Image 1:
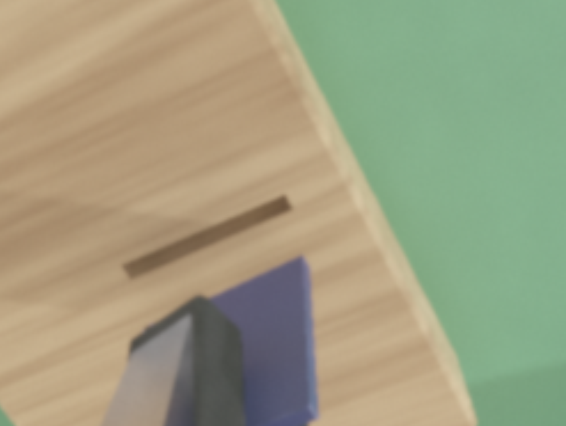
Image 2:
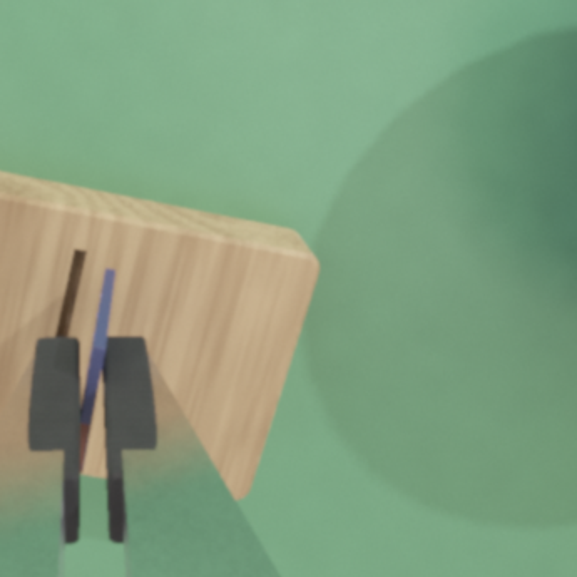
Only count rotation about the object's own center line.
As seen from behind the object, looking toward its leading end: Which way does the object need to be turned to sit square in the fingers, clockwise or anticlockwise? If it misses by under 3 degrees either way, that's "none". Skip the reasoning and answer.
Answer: anticlockwise
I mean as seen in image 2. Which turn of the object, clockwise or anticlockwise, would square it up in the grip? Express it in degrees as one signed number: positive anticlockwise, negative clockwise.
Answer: 10
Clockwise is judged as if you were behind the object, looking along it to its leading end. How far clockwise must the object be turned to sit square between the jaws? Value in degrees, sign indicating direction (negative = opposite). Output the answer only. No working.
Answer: -10
